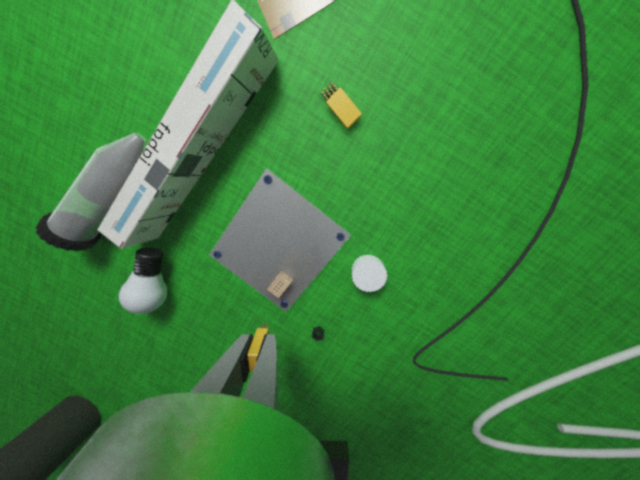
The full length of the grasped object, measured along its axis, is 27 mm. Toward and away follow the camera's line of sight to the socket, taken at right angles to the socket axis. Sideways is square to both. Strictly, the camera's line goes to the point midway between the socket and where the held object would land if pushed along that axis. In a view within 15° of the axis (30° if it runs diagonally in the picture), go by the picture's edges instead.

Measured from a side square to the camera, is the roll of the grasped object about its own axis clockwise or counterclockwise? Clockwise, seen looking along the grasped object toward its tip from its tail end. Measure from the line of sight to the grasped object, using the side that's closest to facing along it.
counterclockwise
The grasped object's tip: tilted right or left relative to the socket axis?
left
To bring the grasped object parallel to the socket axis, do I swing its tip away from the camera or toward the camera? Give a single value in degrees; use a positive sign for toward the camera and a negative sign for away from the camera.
-1
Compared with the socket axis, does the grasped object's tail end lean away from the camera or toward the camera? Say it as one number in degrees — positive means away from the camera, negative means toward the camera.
1
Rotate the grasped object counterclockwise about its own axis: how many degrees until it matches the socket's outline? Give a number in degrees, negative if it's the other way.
-37
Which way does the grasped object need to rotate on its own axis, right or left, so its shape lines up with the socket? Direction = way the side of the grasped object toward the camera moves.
right
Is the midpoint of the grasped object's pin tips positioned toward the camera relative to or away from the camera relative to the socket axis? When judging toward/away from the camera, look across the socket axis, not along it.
away
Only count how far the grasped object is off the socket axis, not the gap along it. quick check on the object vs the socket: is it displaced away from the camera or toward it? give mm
away from the camera, 11.1 mm
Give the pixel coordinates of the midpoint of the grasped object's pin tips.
[266, 328]
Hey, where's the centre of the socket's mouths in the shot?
[278, 286]
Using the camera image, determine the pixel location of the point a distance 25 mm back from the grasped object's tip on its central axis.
[255, 361]
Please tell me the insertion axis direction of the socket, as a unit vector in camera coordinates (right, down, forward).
[0.10, -0.24, 0.97]
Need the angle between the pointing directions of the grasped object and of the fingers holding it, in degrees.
0 deg
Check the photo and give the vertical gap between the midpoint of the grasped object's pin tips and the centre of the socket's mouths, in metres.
0.0318 m
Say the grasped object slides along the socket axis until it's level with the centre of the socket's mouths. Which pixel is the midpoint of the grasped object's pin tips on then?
[279, 302]
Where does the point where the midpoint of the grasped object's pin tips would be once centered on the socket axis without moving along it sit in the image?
[264, 309]
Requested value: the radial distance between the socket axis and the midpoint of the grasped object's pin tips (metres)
0.0129 m
